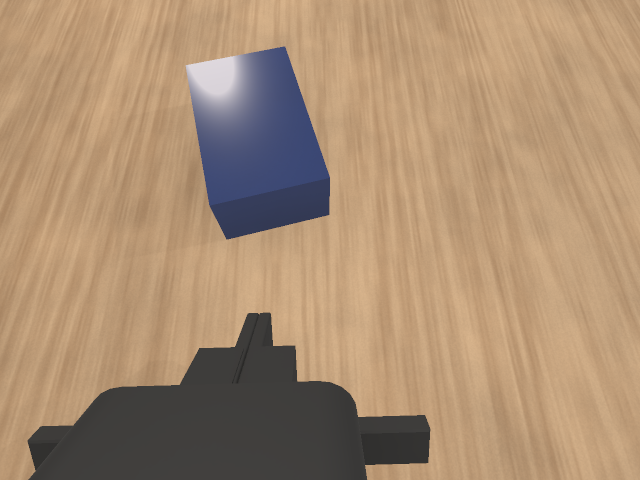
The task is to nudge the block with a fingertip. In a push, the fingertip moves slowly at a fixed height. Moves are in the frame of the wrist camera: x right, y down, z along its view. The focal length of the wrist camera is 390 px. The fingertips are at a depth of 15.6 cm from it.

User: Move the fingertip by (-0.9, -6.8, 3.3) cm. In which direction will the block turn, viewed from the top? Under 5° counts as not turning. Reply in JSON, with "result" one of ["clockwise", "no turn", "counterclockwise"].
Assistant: {"result": "no turn"}
